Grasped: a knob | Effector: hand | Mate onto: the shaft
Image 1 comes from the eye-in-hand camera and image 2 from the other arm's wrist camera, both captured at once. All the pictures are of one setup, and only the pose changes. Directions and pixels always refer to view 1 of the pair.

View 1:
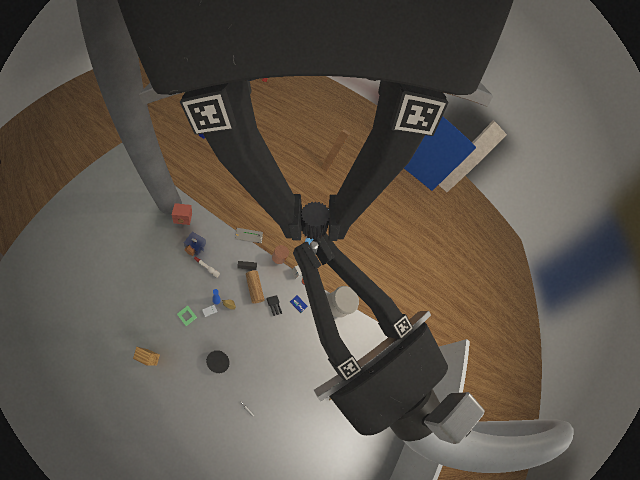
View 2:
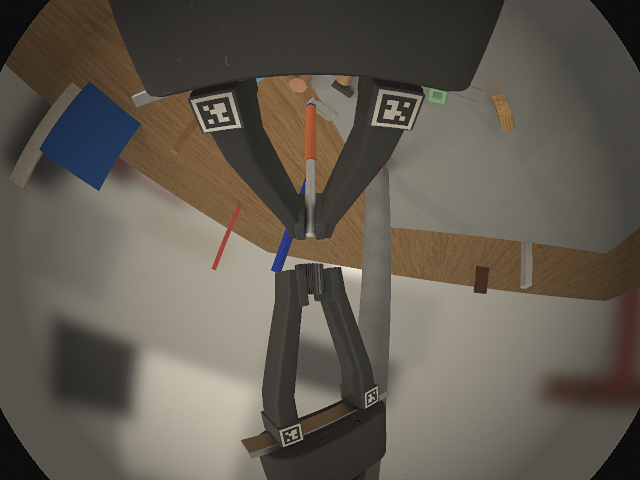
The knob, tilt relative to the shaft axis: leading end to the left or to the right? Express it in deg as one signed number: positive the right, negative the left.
2.5
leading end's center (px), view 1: [314, 227]
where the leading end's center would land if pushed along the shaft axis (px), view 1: [311, 238]

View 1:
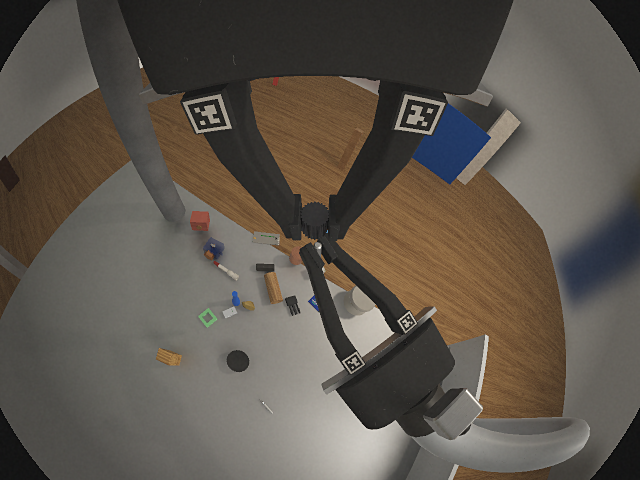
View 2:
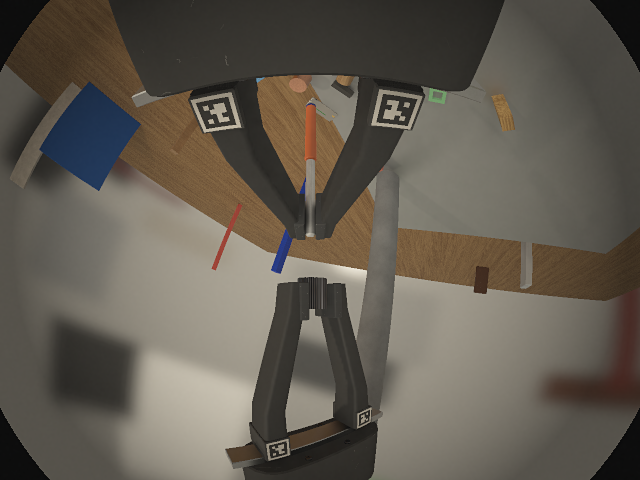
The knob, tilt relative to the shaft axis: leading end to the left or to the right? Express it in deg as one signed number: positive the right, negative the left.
-1.3
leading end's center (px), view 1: [314, 227]
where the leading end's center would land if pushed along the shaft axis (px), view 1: [314, 243]
